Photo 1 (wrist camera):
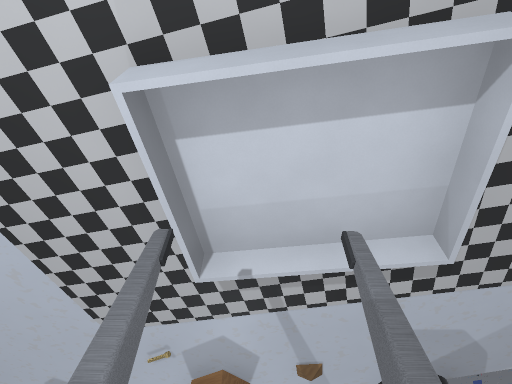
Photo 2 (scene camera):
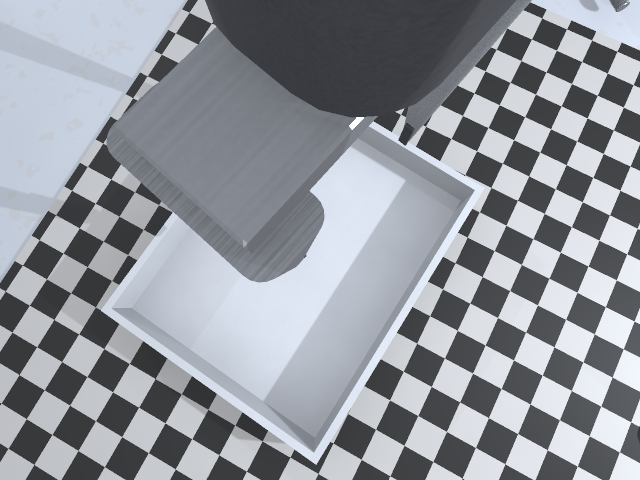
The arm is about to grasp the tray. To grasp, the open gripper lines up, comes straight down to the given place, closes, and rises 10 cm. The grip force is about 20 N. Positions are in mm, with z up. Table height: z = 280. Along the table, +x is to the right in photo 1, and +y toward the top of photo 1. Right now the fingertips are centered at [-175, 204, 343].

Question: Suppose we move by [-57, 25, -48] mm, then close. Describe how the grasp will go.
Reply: It's held firmly, and lifts cleanly.
